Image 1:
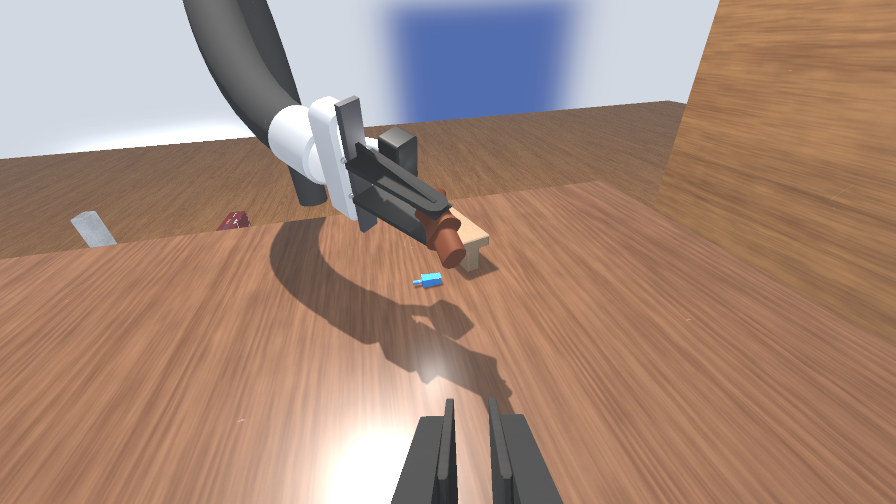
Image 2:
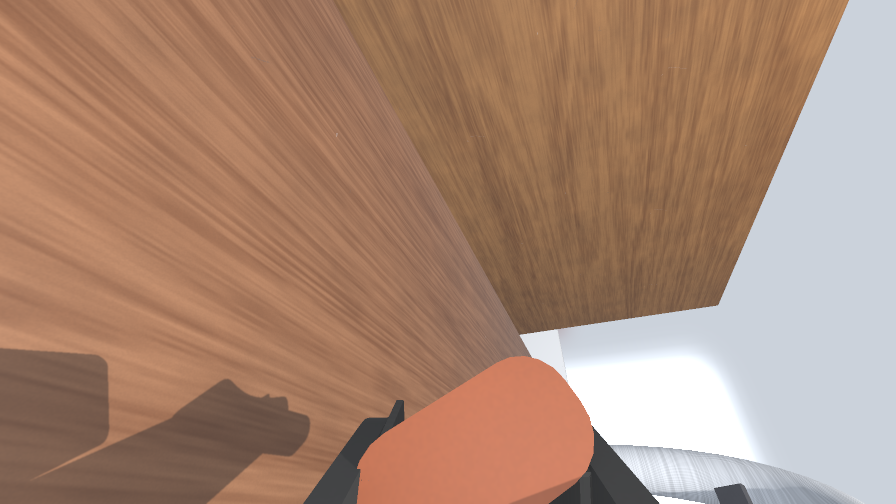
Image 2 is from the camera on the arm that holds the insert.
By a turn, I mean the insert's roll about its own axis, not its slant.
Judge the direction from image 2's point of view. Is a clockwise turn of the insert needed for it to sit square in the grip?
Yes
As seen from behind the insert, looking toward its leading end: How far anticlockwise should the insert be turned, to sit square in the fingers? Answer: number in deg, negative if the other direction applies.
-28.7
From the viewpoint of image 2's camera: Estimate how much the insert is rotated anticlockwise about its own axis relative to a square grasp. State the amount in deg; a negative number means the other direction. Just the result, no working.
28.7
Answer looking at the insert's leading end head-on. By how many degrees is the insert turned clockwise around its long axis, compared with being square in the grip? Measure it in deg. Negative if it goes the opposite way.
28.7
